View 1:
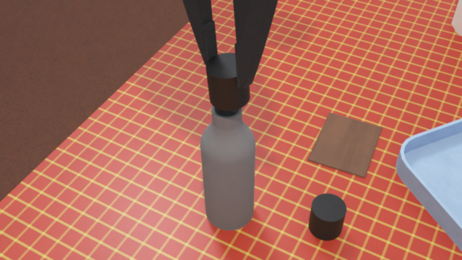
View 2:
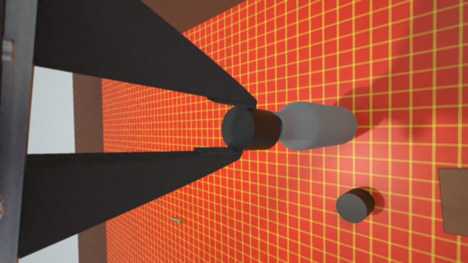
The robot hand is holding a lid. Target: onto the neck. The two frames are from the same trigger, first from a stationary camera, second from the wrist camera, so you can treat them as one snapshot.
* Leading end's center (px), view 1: (229, 97)
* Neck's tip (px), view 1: (226, 107)
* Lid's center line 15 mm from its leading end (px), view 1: (228, 76)
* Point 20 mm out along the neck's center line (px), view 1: (226, 81)
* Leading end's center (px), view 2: (263, 130)
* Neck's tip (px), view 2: (272, 126)
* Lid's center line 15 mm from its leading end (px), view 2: (246, 128)
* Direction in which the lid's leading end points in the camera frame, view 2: [0.70, 0.03, 0.72]
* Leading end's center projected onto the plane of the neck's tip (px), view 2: (272, 129)
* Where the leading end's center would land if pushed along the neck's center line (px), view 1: (230, 108)
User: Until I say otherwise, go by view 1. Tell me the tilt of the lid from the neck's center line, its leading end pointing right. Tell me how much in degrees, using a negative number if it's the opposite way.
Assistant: 3
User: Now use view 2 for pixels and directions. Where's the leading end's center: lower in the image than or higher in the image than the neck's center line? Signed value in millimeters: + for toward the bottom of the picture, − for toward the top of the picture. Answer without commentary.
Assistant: 2
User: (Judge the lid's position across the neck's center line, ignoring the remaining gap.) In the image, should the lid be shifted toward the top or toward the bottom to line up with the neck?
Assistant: Toward the top
